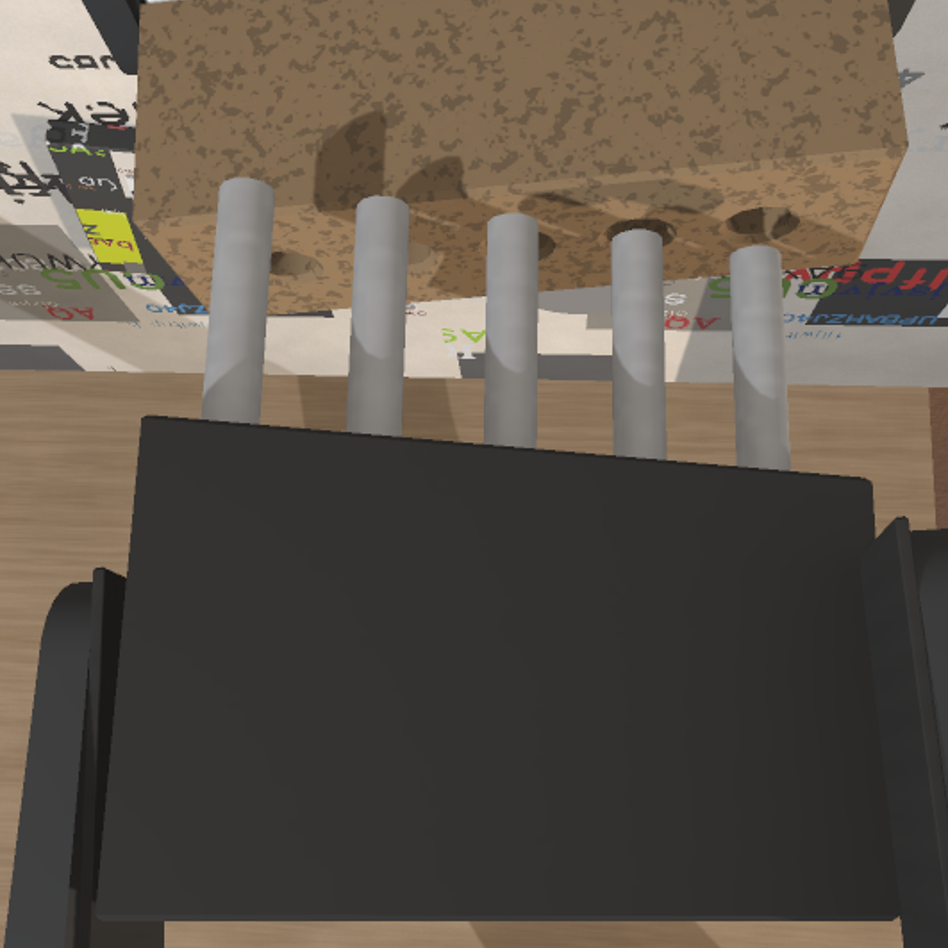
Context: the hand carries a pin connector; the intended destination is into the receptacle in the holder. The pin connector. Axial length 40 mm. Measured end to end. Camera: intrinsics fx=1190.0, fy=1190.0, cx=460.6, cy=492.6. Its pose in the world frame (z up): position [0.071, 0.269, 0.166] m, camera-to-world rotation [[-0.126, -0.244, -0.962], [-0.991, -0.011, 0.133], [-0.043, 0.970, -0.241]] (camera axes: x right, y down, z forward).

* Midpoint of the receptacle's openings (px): (517, 247)
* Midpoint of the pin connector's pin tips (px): (513, 225)
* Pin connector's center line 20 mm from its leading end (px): (508, 546)
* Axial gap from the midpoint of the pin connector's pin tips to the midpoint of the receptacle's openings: 2.1 mm
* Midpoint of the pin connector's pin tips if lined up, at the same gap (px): (518, 276)
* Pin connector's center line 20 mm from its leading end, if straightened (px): (530, 545)
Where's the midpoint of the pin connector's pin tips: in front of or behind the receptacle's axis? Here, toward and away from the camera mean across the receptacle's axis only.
In front
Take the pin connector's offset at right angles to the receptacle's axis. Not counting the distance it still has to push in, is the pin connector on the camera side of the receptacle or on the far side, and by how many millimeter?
On the camera side, 7.4 mm.
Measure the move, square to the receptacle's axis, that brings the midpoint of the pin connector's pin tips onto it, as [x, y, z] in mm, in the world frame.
[-7.4, 0.2, 0.0]
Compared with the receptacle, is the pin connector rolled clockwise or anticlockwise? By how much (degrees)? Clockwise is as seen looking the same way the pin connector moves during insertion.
Clockwise, 20°
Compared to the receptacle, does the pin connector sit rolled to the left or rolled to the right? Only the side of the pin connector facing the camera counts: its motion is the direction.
Right
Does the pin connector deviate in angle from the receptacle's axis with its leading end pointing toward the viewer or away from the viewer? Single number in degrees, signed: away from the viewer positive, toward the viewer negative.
0
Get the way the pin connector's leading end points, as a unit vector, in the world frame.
[0.00, 0.02, -1.00]
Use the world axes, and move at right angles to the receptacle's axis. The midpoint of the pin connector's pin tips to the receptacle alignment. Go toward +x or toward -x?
-x
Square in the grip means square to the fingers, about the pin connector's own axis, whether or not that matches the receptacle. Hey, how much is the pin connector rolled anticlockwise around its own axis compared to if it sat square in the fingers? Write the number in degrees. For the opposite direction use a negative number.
-20
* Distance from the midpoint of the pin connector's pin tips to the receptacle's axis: 7.4 mm
